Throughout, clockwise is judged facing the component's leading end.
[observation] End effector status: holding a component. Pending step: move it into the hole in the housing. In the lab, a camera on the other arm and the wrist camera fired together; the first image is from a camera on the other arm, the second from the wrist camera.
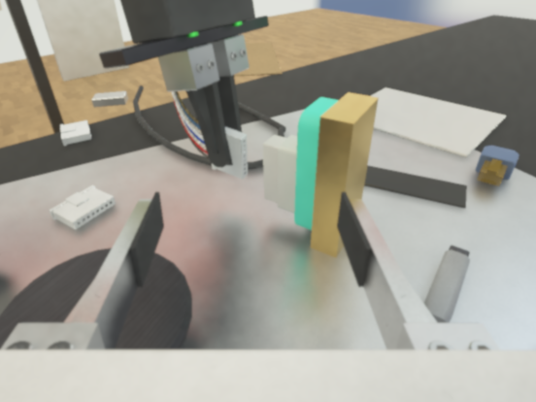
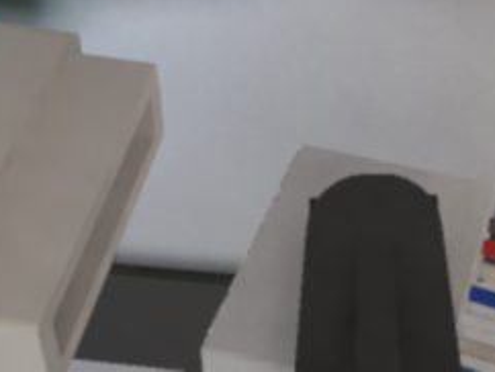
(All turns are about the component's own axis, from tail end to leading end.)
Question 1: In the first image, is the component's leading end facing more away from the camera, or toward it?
toward
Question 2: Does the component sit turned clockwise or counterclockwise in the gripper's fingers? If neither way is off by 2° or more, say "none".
counterclockwise
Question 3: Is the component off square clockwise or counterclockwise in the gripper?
counterclockwise
